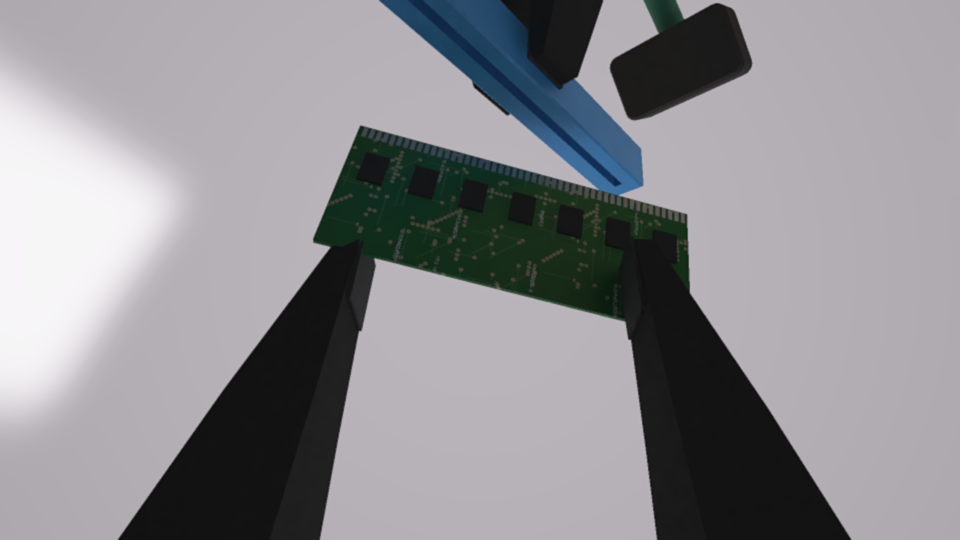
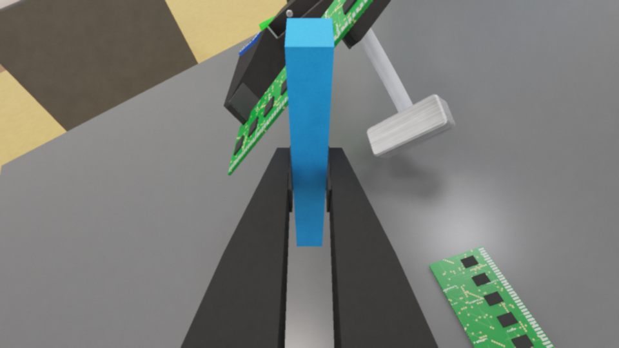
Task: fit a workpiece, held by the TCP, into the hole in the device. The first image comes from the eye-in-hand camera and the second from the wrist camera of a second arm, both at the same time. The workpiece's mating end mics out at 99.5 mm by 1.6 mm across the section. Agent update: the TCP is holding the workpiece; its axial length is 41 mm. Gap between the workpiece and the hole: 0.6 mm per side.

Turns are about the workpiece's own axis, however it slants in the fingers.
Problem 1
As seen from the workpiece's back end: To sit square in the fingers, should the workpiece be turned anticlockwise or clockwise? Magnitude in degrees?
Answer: anticlockwise, 12 degrees

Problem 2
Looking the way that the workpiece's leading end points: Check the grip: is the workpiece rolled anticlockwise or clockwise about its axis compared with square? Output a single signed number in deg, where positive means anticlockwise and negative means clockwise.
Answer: -12

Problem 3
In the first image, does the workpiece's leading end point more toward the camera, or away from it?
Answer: away

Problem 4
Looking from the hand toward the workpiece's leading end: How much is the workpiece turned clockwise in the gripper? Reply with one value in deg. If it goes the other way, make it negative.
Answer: 12

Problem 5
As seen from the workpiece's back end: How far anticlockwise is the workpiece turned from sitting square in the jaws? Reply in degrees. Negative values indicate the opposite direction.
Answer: -12
